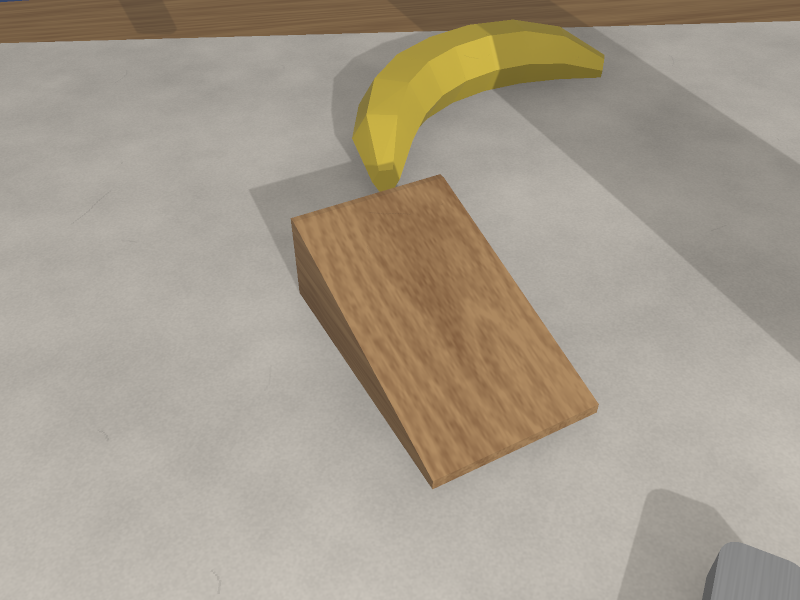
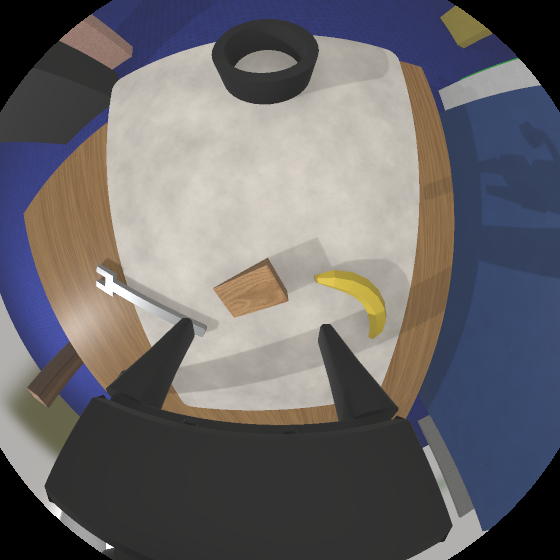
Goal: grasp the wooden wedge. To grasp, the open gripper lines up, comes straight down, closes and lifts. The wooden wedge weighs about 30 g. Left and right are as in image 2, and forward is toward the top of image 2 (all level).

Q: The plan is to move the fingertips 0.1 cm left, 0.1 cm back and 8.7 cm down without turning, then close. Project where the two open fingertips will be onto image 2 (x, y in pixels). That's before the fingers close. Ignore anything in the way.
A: (221, 280) and (302, 283)

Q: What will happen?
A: It slips out of the fingers as they lift.
